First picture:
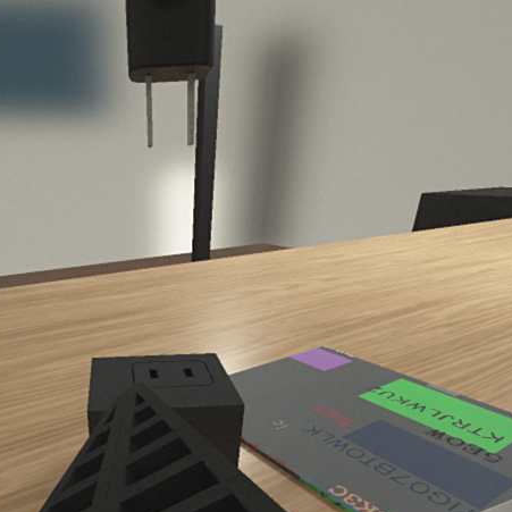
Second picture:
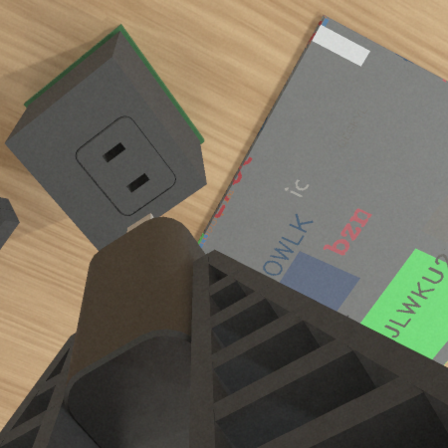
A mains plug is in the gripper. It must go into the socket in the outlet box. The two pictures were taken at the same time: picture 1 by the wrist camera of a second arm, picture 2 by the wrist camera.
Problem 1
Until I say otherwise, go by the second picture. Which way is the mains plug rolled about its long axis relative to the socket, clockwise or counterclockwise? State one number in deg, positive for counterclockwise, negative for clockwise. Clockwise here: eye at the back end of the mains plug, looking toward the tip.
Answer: -2.9
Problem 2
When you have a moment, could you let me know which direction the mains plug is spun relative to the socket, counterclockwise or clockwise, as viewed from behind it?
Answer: Clockwise
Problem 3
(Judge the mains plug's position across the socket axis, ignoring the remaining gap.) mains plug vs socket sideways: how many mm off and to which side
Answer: 9.6 mm, right
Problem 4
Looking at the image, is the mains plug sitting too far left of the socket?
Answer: No
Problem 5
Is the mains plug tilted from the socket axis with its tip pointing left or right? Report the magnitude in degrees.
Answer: 0.3 degrees left
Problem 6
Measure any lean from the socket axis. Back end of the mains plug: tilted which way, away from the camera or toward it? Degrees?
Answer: Toward the camera, 2.1°
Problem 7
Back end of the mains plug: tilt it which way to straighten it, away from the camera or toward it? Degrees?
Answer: Away from the camera, 2.1°
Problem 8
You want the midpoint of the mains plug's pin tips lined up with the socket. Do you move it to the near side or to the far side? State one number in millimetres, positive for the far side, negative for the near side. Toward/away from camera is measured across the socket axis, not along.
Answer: 8.4
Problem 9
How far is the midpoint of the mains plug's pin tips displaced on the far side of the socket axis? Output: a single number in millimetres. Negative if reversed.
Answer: -8.4
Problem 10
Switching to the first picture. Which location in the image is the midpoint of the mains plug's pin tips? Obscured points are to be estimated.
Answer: (170, 146)
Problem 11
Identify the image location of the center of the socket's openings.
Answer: (171, 373)
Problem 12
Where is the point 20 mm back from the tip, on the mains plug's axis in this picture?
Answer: (169, 68)
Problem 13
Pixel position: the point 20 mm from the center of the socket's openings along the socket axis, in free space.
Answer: (172, 320)
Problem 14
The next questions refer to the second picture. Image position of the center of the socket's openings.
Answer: (126, 168)
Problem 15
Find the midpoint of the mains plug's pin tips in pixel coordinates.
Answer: (156, 244)
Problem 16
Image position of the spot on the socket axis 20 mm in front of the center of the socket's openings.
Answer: (123, 190)
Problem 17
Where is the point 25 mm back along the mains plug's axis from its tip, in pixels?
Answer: (157, 295)
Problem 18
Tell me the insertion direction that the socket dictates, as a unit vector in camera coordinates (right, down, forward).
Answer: [0.01, -0.52, 0.86]
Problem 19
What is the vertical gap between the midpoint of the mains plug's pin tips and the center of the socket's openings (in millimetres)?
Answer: 72.4
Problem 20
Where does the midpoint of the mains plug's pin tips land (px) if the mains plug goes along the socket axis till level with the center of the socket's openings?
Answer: (157, 145)
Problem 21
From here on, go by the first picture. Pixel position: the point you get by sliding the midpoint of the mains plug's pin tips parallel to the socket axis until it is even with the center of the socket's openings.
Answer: (167, 359)
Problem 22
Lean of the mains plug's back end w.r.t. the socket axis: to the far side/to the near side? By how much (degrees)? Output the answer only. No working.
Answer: 1.4 degrees to the far side
